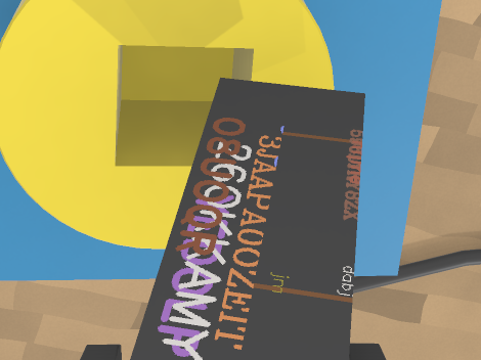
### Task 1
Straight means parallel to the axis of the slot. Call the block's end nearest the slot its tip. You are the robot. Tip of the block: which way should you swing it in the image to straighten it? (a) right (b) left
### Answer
b
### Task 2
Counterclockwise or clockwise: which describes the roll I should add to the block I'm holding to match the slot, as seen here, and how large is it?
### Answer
Clockwise, 4°.
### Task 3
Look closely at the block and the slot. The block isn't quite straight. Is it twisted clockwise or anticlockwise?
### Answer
anticlockwise
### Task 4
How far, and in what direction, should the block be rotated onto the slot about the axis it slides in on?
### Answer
4 degrees clockwise
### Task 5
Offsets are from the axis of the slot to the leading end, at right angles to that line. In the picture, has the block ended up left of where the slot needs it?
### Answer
No
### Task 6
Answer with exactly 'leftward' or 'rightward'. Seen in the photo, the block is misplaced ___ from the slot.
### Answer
rightward
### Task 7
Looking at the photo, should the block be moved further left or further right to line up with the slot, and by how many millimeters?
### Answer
Further left, 18.0 mm
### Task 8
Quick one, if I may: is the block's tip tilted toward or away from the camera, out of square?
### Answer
Toward
